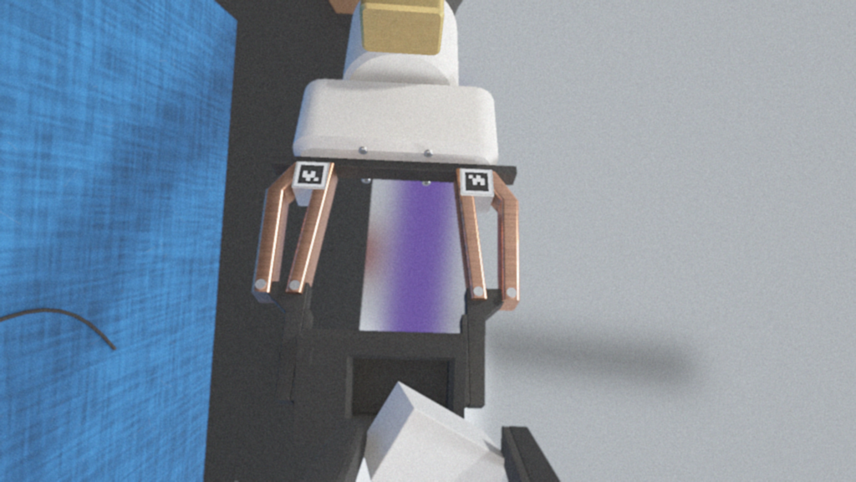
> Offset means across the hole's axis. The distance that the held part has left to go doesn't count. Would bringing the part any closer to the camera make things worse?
No
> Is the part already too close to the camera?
No
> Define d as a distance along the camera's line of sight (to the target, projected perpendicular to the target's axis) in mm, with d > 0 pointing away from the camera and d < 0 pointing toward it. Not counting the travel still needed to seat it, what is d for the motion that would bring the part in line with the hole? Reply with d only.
-7
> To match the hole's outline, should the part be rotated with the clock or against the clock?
against
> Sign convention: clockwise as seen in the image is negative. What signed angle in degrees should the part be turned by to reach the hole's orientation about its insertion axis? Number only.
31
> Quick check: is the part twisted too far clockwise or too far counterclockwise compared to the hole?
clockwise
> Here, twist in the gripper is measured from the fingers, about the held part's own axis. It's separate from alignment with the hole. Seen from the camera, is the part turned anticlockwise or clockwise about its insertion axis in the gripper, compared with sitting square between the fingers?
Clockwise
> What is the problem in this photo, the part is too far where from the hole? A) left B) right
B
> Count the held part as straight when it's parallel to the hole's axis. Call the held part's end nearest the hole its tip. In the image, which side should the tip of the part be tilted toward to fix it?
Right
